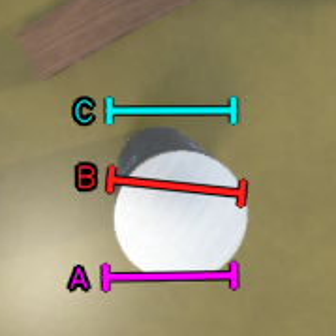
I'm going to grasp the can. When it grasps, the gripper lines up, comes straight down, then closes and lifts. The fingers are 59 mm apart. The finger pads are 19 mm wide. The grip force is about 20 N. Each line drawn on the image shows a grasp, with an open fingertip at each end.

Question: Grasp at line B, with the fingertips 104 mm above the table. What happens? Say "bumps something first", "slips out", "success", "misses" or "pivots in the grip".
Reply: success
